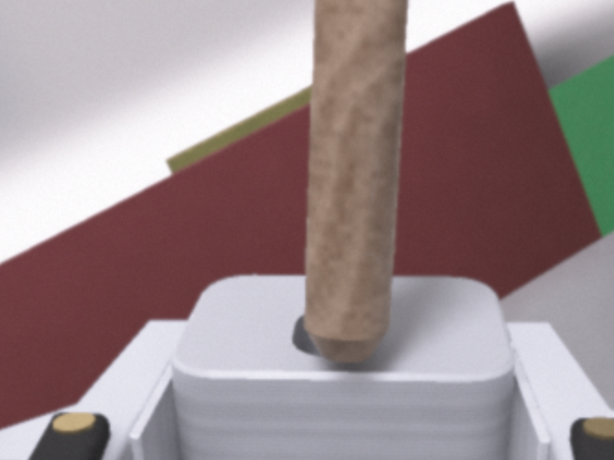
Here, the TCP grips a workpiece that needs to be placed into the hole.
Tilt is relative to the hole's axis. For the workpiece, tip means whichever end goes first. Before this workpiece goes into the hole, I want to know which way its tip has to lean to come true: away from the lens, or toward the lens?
Away from the lens
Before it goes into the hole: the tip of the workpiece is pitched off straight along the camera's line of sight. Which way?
Toward the lens
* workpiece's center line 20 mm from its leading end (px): x=353, y=197
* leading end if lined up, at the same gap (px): x=336, y=321
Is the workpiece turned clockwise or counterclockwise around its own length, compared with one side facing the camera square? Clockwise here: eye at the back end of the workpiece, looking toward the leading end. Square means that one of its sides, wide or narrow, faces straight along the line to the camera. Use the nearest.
clockwise
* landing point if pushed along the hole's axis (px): x=346, y=359
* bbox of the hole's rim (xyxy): [291, 306, 379, 357]
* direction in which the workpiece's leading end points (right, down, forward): [-0.04, 0.96, 0.27]
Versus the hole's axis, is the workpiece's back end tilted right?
yes
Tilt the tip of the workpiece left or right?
Right
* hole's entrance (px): x=336, y=330
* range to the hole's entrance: 11.8 cm
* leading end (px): x=346, y=350
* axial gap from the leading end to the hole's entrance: 1.4 mm
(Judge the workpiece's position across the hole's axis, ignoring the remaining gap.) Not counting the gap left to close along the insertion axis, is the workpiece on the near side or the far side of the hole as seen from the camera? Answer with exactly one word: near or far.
near
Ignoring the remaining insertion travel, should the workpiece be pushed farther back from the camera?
Yes.
